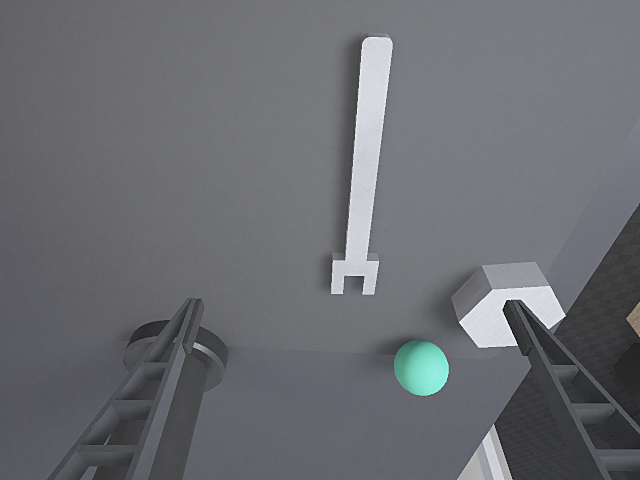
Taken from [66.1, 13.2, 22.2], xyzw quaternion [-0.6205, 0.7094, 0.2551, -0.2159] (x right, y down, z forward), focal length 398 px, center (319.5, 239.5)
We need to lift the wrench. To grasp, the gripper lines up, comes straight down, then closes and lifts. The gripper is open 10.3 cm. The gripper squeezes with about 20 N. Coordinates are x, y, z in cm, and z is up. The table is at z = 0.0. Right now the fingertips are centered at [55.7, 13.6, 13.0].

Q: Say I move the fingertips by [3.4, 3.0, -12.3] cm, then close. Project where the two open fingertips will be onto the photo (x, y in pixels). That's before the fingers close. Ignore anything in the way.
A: [185, 93] and [376, 93]

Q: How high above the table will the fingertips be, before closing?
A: 0.7 cm

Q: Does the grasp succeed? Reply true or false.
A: false

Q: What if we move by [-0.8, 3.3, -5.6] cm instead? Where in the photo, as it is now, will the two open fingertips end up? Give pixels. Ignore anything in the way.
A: [171, 232] and [388, 233]

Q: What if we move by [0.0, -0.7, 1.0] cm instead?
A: [216, 323] and [535, 325]
